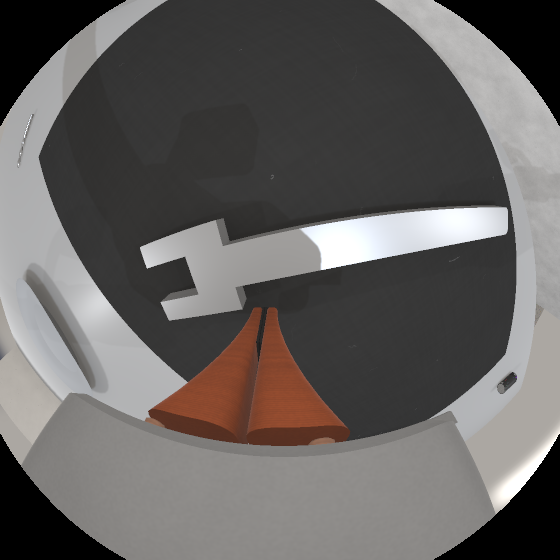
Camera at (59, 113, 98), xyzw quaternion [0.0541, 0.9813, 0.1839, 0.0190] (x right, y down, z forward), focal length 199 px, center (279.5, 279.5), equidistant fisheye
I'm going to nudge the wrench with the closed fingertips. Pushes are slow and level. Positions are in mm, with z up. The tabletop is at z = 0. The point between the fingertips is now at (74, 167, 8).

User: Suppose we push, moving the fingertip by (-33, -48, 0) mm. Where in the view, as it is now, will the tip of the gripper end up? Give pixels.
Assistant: (322, 217)

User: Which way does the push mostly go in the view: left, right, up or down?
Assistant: up

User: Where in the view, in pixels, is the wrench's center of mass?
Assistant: (361, 237)

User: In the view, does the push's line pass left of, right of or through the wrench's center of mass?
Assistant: Left of it

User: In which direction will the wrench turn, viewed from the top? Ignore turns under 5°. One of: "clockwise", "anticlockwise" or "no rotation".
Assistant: clockwise

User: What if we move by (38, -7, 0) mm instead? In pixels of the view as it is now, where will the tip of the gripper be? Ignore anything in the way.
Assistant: (198, 309)
